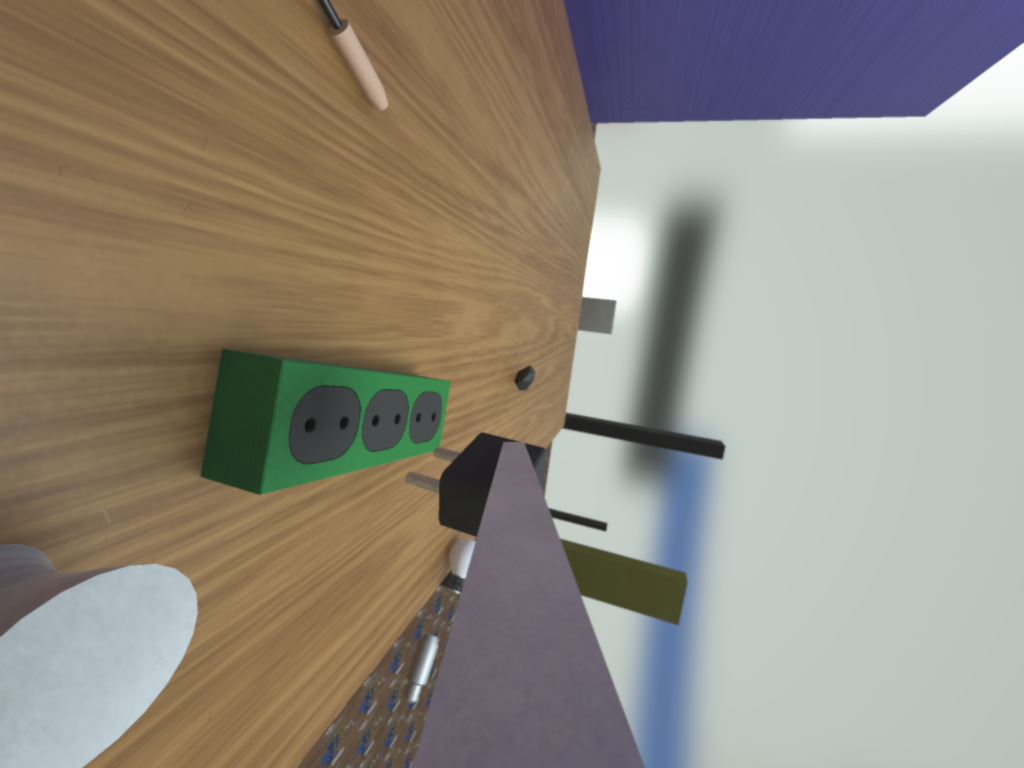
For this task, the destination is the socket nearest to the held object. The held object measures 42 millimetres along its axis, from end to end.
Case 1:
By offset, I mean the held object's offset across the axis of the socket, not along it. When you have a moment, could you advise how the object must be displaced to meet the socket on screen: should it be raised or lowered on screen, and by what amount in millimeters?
Raised, 6.4 mm

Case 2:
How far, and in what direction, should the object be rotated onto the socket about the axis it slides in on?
22 degrees clockwise

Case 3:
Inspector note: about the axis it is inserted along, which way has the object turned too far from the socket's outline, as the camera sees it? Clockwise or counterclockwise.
counterclockwise

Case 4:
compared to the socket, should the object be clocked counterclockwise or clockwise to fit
clockwise

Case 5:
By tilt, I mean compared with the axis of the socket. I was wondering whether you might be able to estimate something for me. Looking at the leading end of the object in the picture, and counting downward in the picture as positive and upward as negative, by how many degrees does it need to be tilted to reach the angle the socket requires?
+2°

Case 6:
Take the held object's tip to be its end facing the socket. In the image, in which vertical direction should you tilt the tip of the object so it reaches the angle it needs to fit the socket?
Down

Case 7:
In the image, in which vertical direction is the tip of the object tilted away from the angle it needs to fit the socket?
Up
